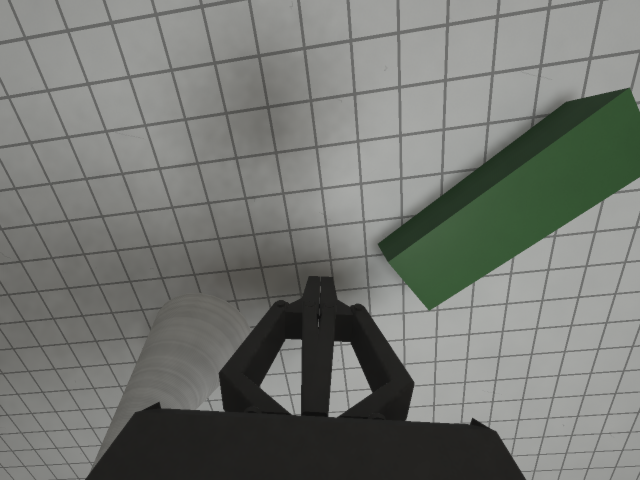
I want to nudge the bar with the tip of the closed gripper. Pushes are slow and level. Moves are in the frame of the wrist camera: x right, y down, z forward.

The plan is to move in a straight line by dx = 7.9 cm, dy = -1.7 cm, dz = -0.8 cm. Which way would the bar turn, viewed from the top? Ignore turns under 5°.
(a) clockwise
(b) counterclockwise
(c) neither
b

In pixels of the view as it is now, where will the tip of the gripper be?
[443, 263]

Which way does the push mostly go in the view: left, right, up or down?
right

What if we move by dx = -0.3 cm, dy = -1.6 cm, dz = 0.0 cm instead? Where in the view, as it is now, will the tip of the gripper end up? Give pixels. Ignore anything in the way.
[316, 263]

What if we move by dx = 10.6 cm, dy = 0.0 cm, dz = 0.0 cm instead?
[477, 287]
